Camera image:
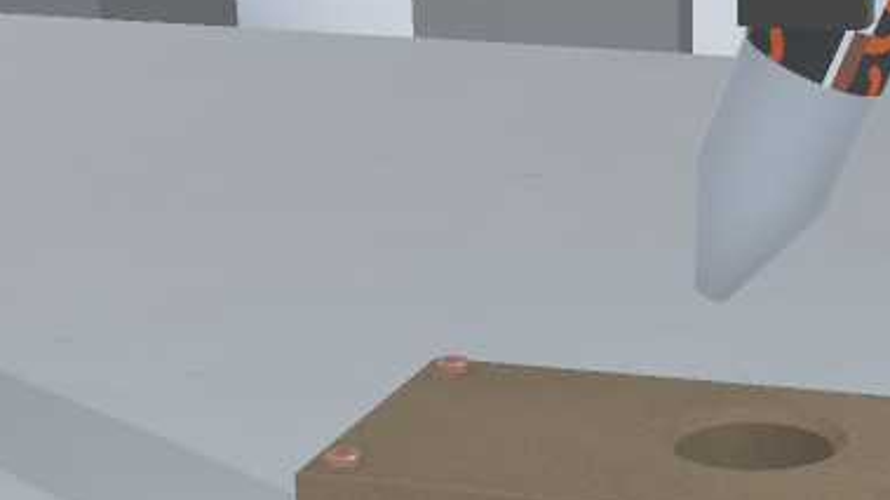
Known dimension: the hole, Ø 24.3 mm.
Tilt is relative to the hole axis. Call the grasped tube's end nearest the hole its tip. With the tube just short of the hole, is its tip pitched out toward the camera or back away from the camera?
Back away from the camera
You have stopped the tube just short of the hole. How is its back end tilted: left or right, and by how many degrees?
Right, 23°
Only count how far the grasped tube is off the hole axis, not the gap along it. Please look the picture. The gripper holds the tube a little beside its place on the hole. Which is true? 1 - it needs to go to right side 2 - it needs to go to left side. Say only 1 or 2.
1
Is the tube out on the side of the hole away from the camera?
Yes
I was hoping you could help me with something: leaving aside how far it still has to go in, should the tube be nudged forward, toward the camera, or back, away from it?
forward
